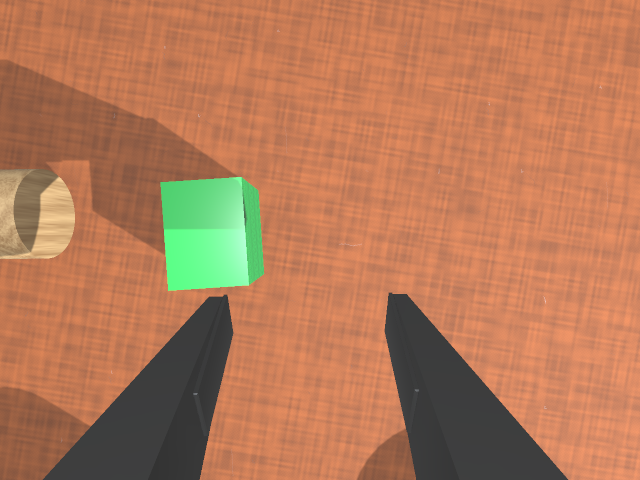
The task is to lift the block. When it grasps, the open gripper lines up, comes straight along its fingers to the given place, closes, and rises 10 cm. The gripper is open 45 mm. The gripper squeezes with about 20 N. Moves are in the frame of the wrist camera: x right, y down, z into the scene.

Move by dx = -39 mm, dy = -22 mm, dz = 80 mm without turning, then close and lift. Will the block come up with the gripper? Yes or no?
Yes

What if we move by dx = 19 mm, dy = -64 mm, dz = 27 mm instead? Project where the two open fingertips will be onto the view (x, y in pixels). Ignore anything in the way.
(300, 121) and (425, 120)

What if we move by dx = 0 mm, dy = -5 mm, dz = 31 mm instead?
(250, 285) and (372, 283)

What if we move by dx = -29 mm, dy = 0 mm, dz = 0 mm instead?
(130, 314) and (286, 312)
